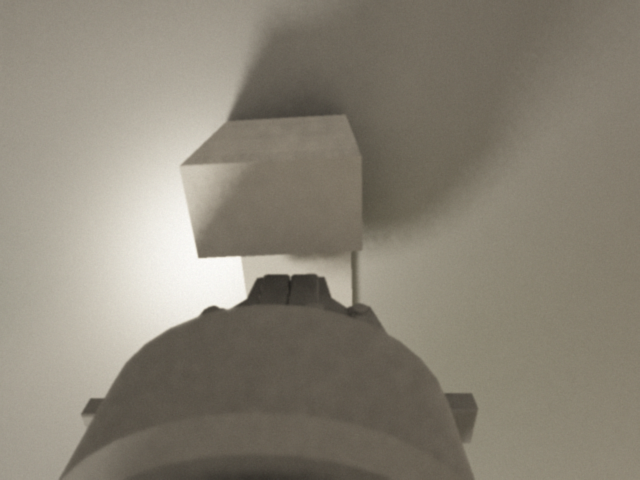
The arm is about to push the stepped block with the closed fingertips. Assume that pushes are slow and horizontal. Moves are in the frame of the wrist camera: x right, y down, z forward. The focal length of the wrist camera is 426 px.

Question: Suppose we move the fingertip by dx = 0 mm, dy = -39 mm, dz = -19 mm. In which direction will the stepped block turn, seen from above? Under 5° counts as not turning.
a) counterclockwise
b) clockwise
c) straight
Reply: c
